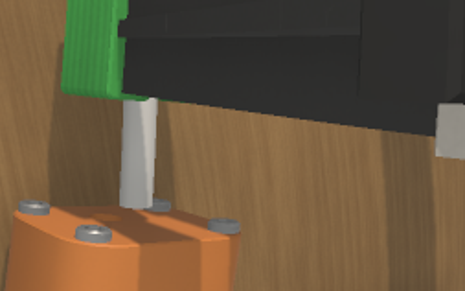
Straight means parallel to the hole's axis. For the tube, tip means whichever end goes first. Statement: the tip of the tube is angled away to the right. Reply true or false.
true
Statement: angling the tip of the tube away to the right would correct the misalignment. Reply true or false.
false
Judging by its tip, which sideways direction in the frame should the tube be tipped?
Left
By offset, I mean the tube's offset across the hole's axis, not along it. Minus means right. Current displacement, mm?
-5.7 mm
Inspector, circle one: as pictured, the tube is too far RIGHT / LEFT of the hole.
Right
